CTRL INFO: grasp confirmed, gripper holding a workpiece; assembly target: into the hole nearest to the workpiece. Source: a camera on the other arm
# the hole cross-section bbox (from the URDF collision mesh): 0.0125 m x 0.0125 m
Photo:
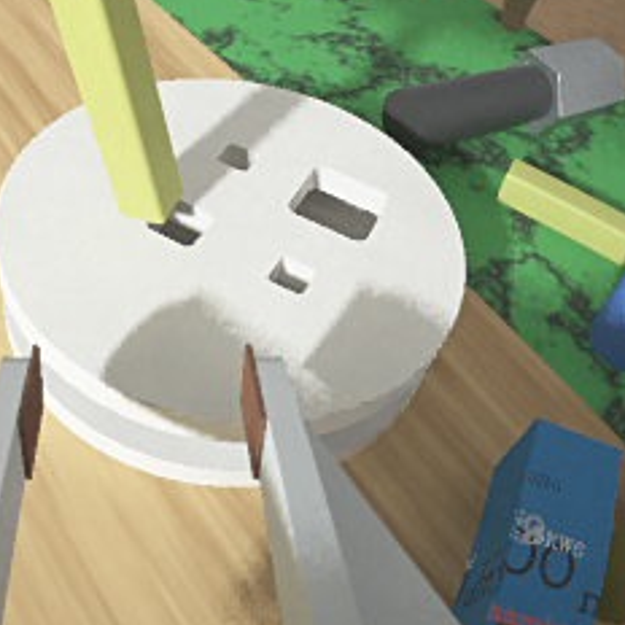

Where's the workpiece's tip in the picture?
x=152, y=202
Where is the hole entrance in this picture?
x=180, y=221
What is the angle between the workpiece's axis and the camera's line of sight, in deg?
47
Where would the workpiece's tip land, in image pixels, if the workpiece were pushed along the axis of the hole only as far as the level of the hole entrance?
x=151, y=208
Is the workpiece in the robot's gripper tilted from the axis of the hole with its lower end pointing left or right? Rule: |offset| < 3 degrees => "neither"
right
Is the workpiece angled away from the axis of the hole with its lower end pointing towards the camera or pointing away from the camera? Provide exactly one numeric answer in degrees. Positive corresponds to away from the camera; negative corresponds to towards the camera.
2
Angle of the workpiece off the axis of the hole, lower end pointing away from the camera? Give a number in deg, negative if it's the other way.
2
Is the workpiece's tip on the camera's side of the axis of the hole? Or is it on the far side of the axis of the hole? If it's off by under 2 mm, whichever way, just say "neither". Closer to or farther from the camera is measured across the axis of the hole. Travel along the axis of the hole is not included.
far side
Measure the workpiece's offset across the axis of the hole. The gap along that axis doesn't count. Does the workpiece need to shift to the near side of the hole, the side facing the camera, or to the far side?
near
